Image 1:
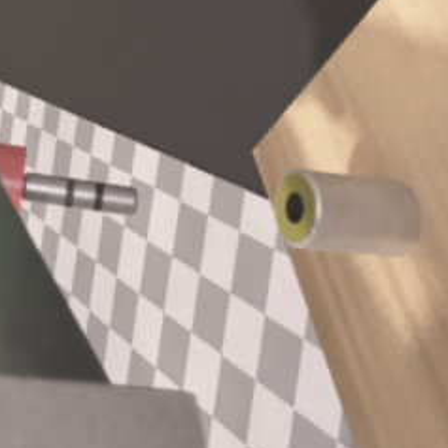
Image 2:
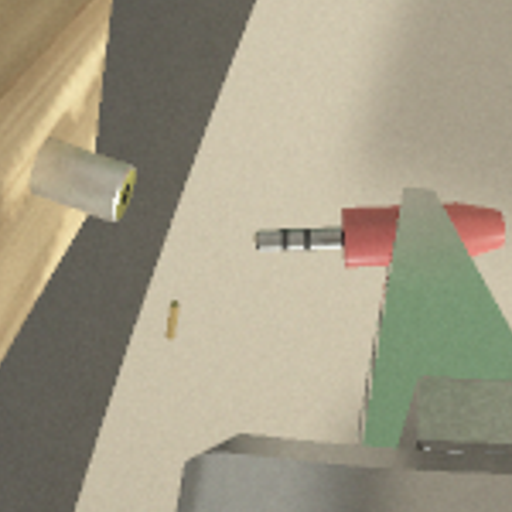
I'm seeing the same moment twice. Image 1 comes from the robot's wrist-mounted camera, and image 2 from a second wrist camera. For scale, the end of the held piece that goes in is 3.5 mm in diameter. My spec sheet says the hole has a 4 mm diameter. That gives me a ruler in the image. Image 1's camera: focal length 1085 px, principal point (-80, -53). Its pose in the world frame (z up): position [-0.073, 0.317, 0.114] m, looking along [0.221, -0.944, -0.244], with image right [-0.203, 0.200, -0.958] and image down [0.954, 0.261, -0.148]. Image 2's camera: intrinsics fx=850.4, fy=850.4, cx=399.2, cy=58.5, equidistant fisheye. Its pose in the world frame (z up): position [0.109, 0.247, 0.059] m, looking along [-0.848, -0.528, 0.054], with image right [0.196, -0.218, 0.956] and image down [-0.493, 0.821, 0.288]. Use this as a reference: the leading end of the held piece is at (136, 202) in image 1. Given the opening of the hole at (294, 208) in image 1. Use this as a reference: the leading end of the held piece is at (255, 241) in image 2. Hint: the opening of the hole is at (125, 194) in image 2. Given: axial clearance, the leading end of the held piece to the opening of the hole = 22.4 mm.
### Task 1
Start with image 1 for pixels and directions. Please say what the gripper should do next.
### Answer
Swing the held piece's tail end 2.5° down in the image and 18.7° toward the camera, pivoting on its tip. Shift the held piece 1.2 mm up in the image and 0.7 mm away from the camera. Then slide it straight in.
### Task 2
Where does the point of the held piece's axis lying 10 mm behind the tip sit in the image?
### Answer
(54, 190)
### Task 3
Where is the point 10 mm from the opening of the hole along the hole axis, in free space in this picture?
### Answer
(224, 200)
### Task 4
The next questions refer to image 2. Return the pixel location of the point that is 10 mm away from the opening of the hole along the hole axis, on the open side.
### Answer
(183, 213)
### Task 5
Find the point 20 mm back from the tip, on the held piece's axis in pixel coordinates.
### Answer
(381, 235)
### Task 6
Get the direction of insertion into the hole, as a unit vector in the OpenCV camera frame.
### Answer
[-0.96, -0.29, -0.05]
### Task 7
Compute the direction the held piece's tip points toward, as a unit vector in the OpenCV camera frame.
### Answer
[-0.99, 0.03, -0.13]
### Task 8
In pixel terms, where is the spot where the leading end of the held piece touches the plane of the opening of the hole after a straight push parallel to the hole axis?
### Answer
(122, 198)
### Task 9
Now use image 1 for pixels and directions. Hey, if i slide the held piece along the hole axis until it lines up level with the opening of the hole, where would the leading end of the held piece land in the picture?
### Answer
(297, 218)
